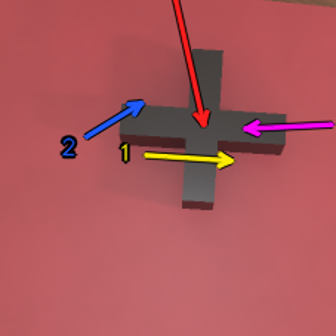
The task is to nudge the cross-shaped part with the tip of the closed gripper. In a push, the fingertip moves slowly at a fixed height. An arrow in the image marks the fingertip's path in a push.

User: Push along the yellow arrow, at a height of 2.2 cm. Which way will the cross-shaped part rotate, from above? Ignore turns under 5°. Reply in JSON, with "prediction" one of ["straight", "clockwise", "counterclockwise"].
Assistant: {"prediction": "counterclockwise"}
